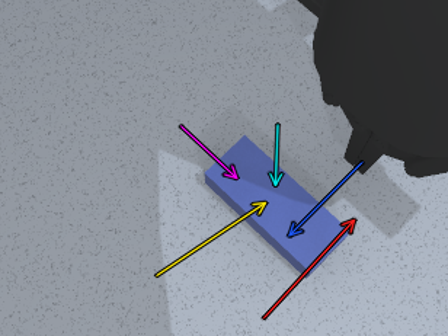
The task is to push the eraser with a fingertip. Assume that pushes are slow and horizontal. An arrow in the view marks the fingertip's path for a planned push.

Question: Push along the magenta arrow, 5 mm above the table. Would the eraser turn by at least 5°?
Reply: No.
